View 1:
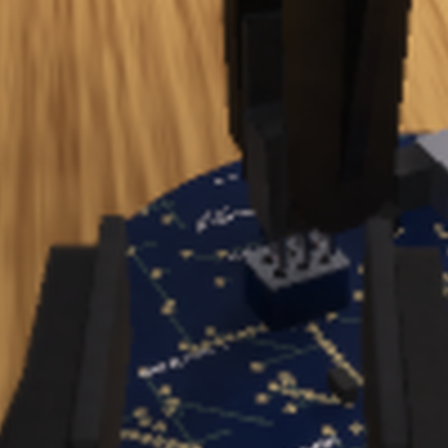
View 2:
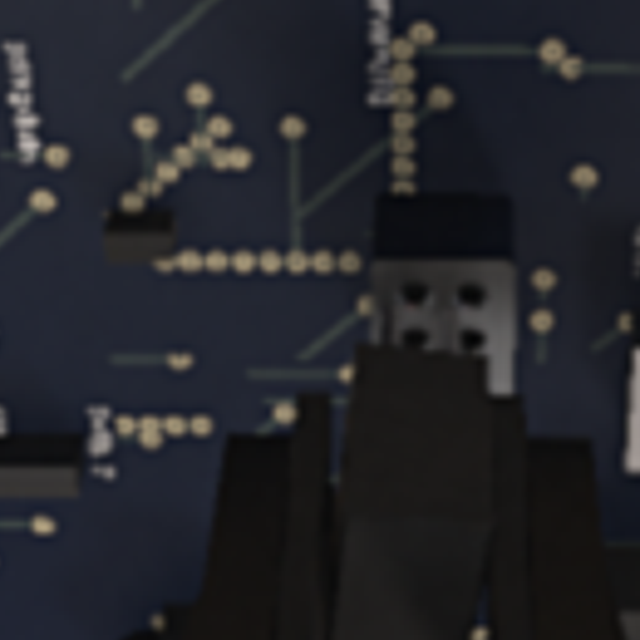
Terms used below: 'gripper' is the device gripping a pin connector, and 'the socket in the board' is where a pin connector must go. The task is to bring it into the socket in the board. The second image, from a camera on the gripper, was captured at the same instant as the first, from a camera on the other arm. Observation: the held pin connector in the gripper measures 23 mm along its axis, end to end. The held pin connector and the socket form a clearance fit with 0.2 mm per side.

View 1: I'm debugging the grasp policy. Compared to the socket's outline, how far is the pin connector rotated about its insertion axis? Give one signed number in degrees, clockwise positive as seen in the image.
6°
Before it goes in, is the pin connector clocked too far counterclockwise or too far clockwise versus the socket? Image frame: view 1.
clockwise
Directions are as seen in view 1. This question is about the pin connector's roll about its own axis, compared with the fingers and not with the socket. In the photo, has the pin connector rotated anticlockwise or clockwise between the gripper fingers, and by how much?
It has rotated 6° clockwise between the fingers.
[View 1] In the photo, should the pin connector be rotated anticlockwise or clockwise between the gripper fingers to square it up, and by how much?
It should be rotated 6° anticlockwise between the fingers.
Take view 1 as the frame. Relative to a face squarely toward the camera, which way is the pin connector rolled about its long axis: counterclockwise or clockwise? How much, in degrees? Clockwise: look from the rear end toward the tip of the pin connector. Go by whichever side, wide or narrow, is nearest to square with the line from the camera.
Unclear from this view: probably between 1° clockwise and 28° counterclockwise. I'd look again from closer, or from another side.
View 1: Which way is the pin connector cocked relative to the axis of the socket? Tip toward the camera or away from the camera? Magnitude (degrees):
2° away
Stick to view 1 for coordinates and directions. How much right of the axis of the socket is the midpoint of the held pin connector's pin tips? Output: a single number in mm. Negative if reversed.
1
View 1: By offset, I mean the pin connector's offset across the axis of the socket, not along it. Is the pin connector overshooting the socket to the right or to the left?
right
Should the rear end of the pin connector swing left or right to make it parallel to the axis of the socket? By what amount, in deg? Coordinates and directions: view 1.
4° right
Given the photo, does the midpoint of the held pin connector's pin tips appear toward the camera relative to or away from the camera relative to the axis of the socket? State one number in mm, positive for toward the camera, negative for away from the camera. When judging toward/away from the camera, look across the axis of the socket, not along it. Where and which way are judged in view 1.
2
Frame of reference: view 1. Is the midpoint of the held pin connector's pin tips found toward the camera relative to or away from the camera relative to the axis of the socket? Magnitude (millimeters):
2 mm toward
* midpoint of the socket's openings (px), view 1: [296, 259]
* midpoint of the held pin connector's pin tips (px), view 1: [302, 252]
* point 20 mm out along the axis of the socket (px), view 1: [298, 137]
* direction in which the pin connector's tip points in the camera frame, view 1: [0.06, 0.85, 0.52]
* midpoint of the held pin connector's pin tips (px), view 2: [413, 363]
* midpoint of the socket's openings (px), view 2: [442, 341]
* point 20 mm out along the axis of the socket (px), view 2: [439, 560]
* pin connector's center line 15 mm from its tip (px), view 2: [408, 512]
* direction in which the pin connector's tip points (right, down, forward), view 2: [0.01, -0.48, 0.88]
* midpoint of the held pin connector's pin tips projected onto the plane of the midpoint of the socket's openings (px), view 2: [414, 341]
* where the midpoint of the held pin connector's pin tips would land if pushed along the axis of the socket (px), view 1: [302, 266]
